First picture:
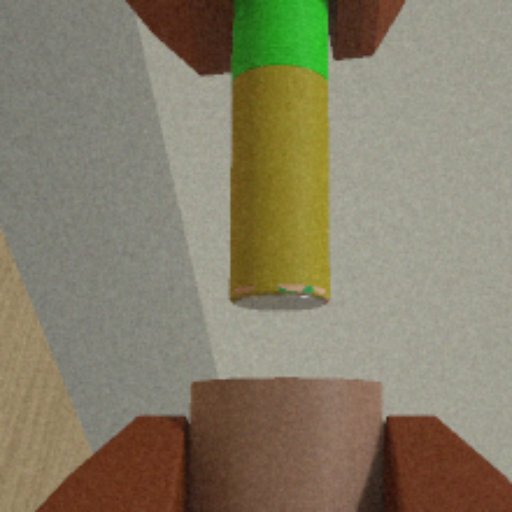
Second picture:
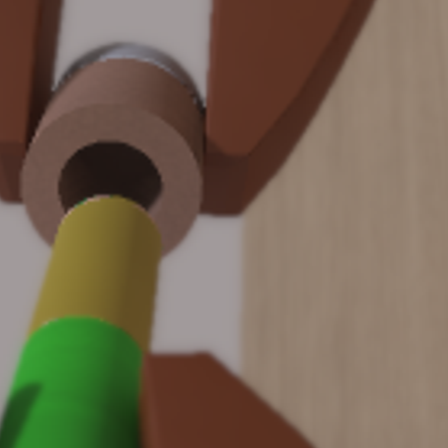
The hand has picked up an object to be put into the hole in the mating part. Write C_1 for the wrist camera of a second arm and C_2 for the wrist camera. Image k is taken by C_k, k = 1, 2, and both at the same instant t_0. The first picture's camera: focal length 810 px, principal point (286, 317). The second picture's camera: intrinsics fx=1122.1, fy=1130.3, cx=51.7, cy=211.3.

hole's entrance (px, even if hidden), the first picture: (286, 384)
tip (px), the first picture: (279, 304)
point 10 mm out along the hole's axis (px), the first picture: (286, 286)
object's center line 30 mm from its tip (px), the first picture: (280, 34)
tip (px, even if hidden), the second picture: (109, 242)
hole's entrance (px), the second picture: (110, 190)
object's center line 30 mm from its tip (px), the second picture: (73, 416)
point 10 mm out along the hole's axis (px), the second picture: (101, 230)
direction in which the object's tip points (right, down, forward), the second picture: [0.13, -0.41, 0.90]
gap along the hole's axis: 8.5 mm
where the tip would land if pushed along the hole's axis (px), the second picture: (116, 208)
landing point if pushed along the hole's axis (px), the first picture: (279, 385)
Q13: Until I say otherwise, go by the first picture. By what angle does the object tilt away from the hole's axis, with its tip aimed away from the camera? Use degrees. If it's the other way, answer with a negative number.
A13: 0
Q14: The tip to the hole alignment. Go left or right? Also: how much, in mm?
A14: right, 0.7 mm
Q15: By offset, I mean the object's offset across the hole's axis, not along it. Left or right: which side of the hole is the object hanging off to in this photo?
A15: left
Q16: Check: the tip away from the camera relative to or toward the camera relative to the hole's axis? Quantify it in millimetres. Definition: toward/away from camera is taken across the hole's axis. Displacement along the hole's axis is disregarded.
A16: away, 2.0 mm
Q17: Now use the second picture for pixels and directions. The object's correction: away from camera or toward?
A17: Toward the camera.
